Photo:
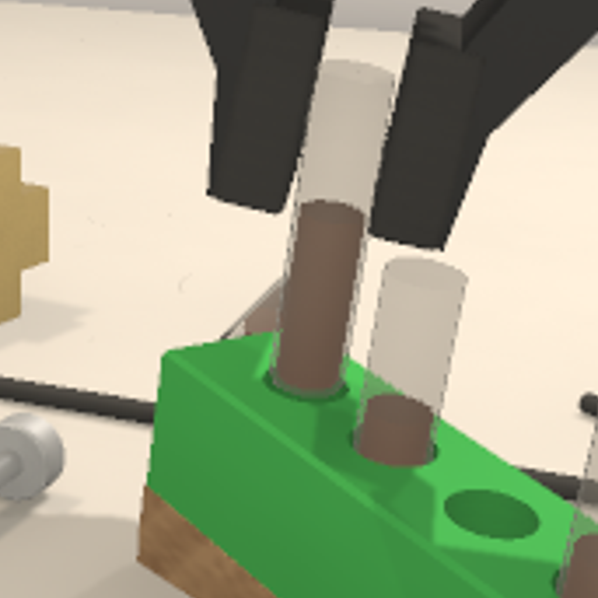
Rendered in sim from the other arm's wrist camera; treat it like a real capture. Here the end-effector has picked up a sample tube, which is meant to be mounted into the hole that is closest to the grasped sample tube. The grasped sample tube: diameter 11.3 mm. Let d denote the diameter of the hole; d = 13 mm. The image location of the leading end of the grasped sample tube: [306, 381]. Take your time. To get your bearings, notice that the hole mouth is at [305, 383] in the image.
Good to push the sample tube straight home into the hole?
Yes. It's lined up and straight, so slide it straight in.
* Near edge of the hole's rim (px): [302, 402]
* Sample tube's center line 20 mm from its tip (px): [325, 257]
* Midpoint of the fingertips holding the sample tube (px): [330, 200]
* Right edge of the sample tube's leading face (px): [339, 387]
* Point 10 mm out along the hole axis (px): [315, 322]
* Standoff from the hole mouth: 0.2 mm
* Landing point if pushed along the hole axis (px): [305, 382]
